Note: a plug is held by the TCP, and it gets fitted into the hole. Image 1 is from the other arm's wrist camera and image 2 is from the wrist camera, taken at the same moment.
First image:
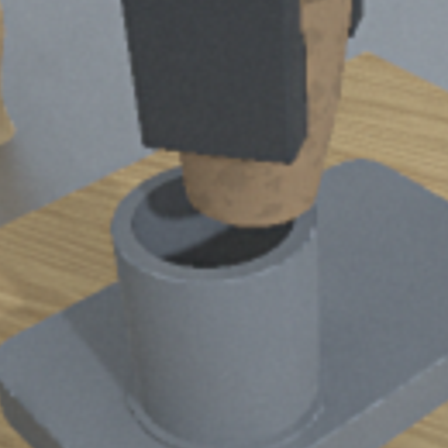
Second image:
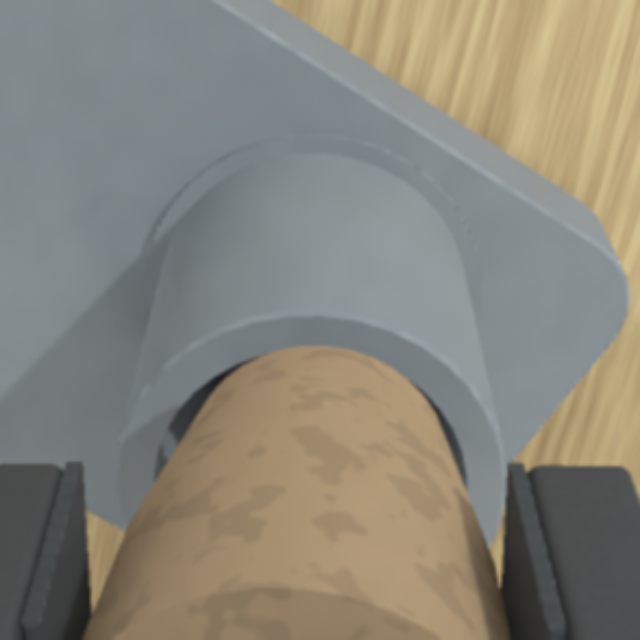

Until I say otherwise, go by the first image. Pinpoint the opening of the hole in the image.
(213, 216)
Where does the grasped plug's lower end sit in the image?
(252, 188)
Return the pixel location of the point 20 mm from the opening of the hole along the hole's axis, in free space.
(205, 118)
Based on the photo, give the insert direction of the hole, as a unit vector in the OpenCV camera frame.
[0.05, 0.73, 0.68]
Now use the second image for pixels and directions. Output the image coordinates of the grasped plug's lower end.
(318, 463)
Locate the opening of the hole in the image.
(309, 488)
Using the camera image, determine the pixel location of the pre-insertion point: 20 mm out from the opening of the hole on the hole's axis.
(307, 633)
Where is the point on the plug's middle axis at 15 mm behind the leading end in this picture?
(308, 566)
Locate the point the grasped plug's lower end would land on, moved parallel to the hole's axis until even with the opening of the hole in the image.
(318, 416)
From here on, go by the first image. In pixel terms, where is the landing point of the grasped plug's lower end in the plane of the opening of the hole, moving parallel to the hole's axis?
(254, 225)
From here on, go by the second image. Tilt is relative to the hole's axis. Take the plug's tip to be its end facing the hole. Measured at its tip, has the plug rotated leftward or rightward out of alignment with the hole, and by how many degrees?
Rightward, 3°
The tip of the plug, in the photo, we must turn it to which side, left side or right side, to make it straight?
left
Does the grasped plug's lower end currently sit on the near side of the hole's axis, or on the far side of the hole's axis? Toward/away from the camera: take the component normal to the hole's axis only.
Near side
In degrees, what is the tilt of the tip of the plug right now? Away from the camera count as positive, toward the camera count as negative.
+3°
